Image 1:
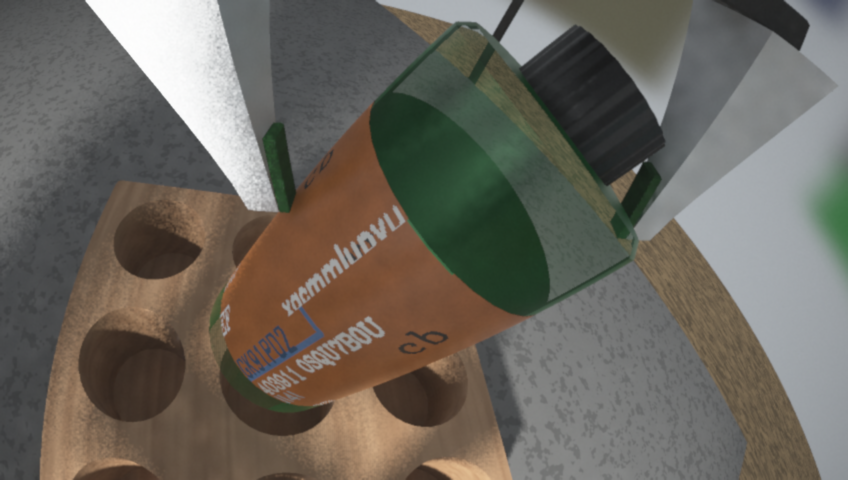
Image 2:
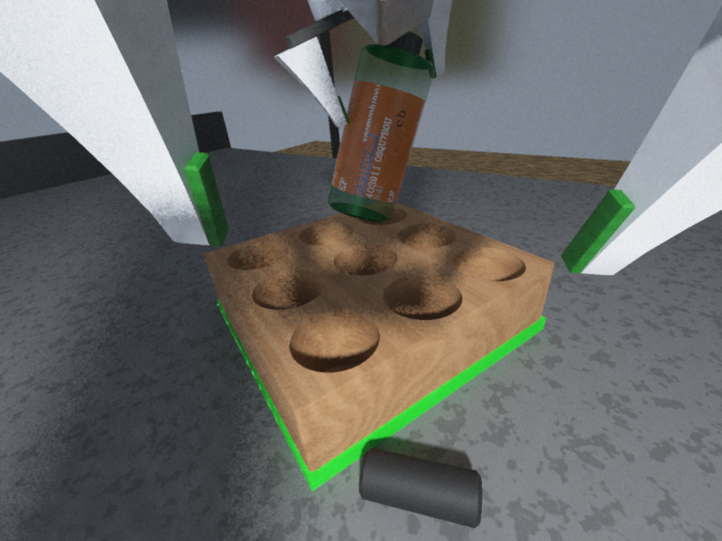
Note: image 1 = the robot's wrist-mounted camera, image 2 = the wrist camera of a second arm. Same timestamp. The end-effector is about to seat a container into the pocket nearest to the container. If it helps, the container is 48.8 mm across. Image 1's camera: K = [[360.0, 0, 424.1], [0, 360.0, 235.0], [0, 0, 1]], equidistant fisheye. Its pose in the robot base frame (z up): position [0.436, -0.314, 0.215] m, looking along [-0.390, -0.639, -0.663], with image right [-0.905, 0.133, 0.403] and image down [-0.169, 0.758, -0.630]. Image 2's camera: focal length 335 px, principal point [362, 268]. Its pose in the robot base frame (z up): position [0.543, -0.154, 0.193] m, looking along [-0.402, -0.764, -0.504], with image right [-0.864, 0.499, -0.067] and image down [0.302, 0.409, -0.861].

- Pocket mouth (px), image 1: [279, 376]
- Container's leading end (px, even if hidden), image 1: [278, 339]
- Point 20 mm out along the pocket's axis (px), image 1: [282, 360]
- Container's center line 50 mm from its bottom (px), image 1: [368, 272]
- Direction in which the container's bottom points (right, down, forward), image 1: [-0.69, 0.51, 0.51]
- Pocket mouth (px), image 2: [365, 258]
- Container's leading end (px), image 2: [359, 211]
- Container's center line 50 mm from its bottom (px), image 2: [376, 142]
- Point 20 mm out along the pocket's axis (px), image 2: [363, 236]
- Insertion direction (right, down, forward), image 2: [0.07, 0.86, 0.50]
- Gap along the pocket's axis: 41.0 mm
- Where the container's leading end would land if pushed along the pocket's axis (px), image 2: [362, 259]
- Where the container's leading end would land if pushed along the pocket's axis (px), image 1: [272, 377]
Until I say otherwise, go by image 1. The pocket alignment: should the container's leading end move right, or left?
Right
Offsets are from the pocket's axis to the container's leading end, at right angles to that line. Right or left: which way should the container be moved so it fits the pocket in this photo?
right
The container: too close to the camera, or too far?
Too close
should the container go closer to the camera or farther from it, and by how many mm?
farther from the camera, 0.9 mm
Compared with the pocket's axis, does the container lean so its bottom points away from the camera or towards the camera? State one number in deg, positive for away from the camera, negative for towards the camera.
-1
